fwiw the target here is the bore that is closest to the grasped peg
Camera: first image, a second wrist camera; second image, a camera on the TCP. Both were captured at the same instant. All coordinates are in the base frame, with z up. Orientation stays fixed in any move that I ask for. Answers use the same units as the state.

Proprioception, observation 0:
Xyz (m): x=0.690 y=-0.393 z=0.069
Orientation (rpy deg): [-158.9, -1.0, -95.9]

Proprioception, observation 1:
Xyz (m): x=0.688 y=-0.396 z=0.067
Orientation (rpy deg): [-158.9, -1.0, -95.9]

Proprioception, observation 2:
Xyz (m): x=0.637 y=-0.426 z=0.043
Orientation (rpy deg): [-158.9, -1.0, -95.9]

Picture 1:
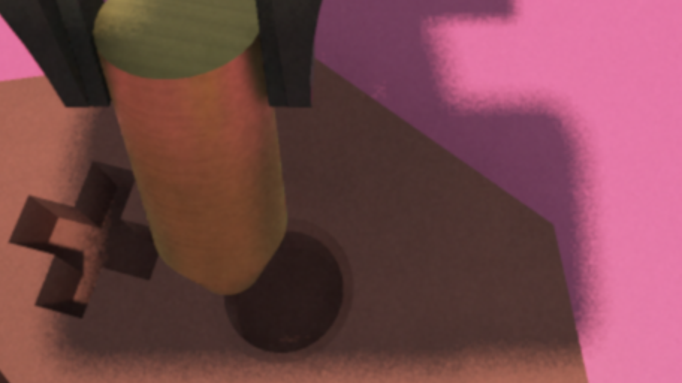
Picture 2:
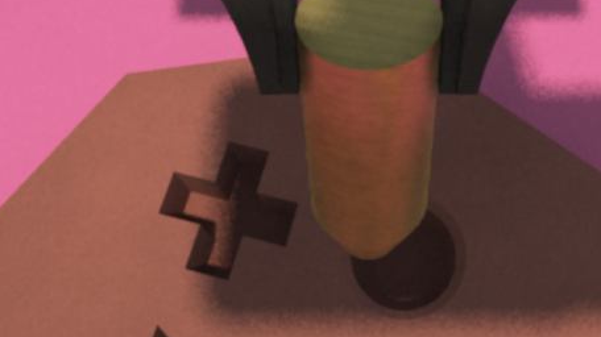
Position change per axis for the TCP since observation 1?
x=-0.051 y=-0.030 z=-0.024
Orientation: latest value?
[-158.9, -1.0, -95.9]
